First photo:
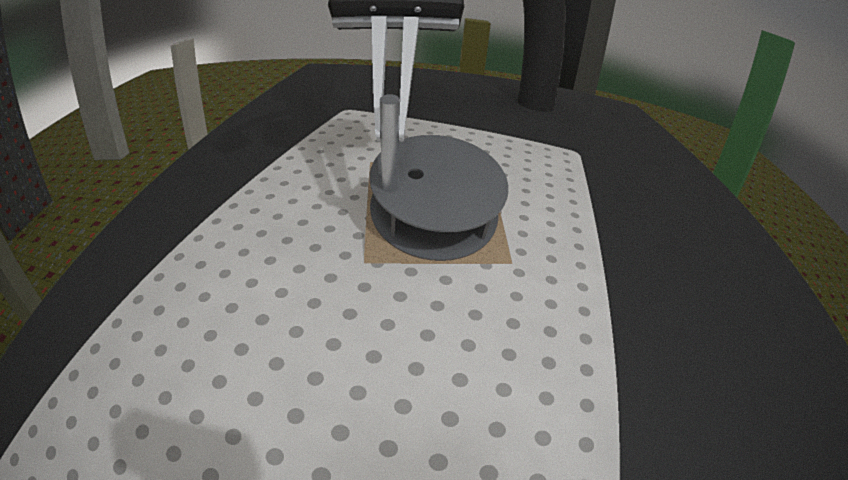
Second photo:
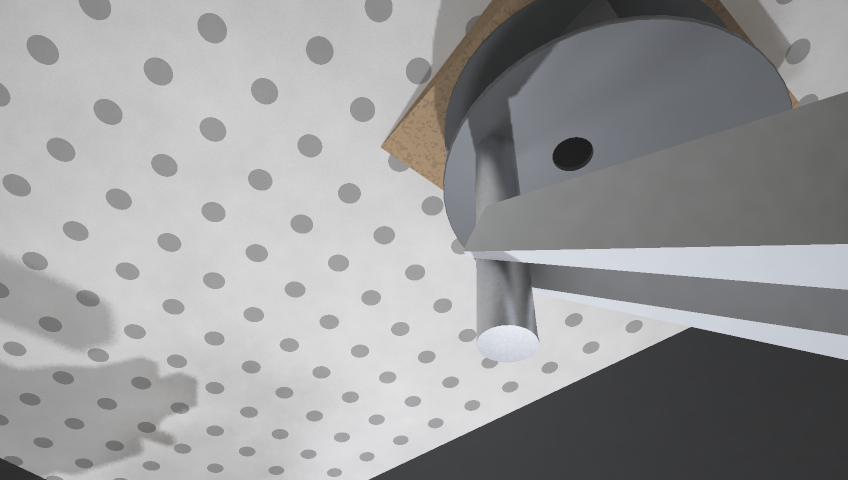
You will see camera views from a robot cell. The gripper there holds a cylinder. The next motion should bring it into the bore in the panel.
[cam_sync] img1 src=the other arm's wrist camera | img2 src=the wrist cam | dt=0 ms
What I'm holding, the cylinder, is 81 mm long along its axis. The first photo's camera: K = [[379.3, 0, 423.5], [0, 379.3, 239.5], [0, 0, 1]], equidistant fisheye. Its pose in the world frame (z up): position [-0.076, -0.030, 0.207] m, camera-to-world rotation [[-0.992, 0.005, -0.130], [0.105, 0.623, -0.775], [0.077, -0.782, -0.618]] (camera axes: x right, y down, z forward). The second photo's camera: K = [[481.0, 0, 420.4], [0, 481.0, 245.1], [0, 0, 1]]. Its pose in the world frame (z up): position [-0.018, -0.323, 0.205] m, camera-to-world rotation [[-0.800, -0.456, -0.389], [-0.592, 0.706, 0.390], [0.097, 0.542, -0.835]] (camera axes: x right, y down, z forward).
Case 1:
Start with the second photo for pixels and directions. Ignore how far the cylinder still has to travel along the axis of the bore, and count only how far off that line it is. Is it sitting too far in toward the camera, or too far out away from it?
Too far in toward the camera
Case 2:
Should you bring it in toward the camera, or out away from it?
Out away from it
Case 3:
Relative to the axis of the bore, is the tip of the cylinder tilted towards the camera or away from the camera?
Away
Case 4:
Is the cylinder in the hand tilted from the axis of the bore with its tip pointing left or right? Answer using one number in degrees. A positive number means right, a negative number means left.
1
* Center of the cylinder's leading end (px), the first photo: [390, 186]
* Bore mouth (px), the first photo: [415, 173]
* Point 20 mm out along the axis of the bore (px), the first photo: [417, 155]
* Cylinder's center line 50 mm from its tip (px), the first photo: [389, 136]
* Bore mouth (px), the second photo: [572, 154]
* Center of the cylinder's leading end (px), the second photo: [495, 152]
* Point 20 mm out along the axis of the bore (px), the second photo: [584, 189]
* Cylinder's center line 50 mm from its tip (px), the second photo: [501, 249]
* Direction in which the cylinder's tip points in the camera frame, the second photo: [0.08, -0.67, 0.74]
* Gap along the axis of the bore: 0.4 mm
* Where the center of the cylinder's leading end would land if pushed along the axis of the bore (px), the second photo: [495, 151]
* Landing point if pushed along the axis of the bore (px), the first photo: [390, 186]
